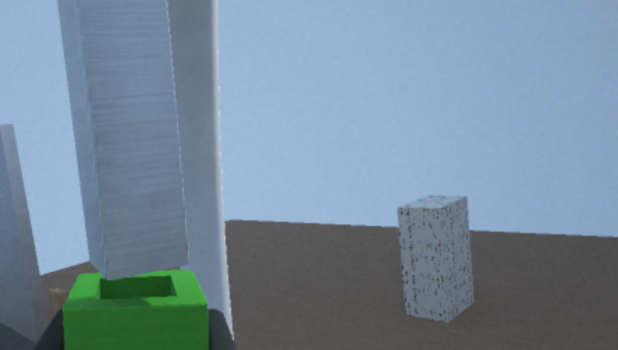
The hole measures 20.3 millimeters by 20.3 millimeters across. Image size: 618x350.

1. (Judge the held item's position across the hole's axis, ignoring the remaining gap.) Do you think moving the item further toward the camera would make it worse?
Yes
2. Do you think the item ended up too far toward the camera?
Yes
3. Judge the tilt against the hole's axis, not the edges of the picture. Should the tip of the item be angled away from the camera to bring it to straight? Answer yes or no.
no
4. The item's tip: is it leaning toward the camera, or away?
away
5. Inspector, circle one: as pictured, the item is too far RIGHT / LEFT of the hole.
Right
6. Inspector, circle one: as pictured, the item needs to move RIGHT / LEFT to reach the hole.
Left
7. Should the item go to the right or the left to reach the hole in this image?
The left
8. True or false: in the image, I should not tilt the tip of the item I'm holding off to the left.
False
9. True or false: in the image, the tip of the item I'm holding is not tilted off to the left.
True
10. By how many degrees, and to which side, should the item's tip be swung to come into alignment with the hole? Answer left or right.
4 degrees, left
